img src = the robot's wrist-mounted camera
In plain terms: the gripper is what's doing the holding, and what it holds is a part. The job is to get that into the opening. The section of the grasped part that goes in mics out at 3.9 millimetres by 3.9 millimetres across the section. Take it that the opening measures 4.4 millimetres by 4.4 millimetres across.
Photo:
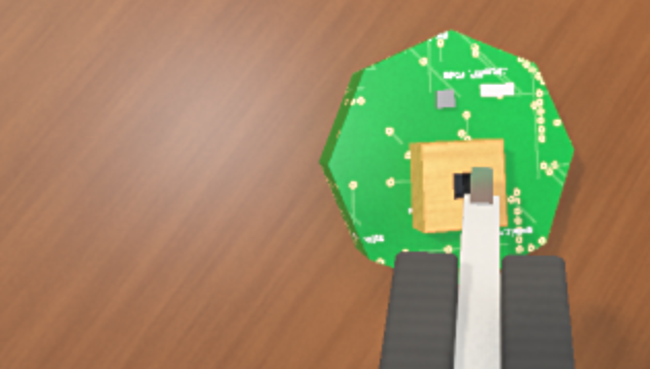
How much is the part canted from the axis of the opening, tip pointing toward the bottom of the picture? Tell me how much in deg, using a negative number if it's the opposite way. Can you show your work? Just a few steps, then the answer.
Tip at (482,172)
30 mm back along its center line: (479,281)
If it were straight, that would be at (542,182)
The difference has a component of 110.2 px toward the bottom of the picture
At about 7.12 px/mm, that's 110.2 / 7.12 = 15.5 mm
Its tail end leans asin(15.5 / 30) = 31° that way, so its tip points toward the top of the picture
=> -31
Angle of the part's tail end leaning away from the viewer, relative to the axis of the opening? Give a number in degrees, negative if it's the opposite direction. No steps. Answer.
-12
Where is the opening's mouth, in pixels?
(465,185)
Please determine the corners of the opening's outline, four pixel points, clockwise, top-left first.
(453,174), (476,172), (477,196), (454,198)
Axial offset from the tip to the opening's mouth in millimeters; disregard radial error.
10.9 mm
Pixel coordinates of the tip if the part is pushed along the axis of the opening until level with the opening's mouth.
(465,169)
